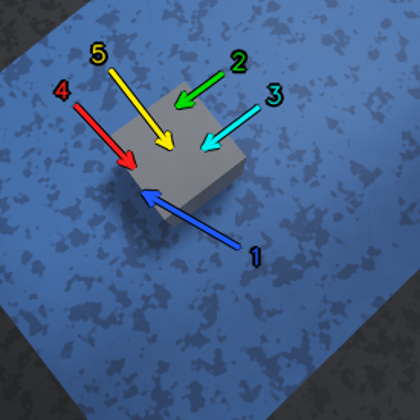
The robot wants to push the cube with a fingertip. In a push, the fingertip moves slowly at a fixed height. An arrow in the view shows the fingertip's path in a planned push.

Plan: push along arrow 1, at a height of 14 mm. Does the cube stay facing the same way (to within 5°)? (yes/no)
no
